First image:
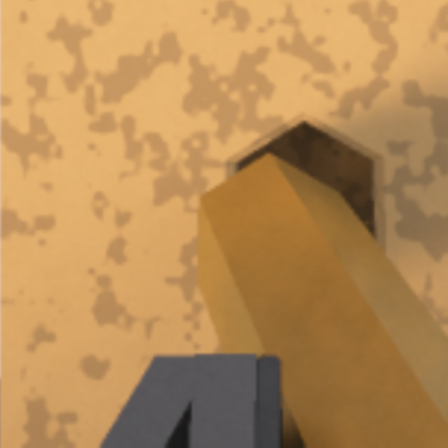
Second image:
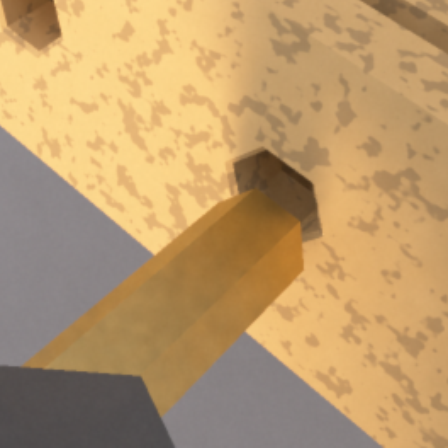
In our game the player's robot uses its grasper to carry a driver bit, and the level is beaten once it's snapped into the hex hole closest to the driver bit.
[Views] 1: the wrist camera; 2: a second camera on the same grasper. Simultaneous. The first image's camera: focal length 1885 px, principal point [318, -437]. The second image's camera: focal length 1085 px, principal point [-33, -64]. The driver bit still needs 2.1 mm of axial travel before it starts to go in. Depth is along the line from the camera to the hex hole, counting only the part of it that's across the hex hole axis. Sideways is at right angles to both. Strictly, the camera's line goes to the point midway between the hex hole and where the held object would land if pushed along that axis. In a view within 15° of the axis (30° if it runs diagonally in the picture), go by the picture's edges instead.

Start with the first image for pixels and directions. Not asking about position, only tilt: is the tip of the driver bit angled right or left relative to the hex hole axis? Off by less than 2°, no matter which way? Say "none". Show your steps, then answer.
Tip at [267, 234]
30 mm back along its center line: [365, 414]
If it were straight, that would be at [245, 404]
The difference has a component of 119.6 px right
At about 24.14 px/mm, that's 119.6 / 24.14 = 5.0 mm
Its tail end leans asin(5.0 / 30) = 10° that way, so its tip points left
=> left

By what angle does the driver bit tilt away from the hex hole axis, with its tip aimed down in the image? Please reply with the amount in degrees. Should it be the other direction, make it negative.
-1

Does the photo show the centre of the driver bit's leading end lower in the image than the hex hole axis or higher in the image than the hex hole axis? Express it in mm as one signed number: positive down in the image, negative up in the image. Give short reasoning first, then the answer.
Tip at [267, 234], hex hole at [305, 206]
Gap along the axis ≈ 2.1 mm
Pushed straight in, it lands at [268, 226]
Its miss has a component of 19.8 px down in the image
Scale that way ≈ 17.75 px/mm
Offset = 19.8 / 17.75 = 1.1 mm
=> 1.1

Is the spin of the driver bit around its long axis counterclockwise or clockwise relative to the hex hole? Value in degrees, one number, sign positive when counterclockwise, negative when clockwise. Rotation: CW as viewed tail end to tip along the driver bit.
-1

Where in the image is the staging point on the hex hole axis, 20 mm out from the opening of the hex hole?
[301, 297]

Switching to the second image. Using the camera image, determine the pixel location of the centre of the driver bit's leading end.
[262, 232]

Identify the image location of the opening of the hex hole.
[272, 198]

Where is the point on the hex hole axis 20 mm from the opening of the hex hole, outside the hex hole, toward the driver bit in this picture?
[138, 325]

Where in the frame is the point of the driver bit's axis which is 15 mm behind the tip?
[175, 313]

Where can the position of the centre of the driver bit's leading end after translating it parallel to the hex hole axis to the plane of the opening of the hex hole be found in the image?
[275, 220]

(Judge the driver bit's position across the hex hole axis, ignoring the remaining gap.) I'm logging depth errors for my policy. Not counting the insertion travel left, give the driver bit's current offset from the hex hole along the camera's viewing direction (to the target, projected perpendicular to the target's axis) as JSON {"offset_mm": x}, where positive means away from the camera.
{"offset_mm": 1.9}

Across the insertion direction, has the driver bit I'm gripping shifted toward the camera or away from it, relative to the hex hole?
It has shifted away from the camera.
